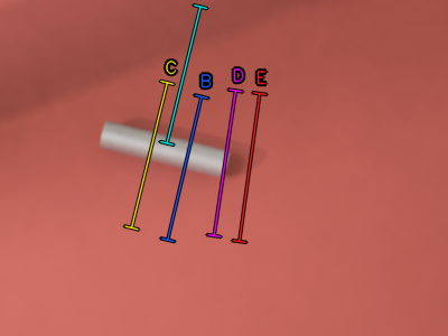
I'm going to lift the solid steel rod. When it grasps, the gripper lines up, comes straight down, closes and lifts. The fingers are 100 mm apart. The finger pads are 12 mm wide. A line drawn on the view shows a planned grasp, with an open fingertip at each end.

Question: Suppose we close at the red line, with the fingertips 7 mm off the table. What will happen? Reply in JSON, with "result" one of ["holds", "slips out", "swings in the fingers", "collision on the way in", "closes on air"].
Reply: {"result": "closes on air"}
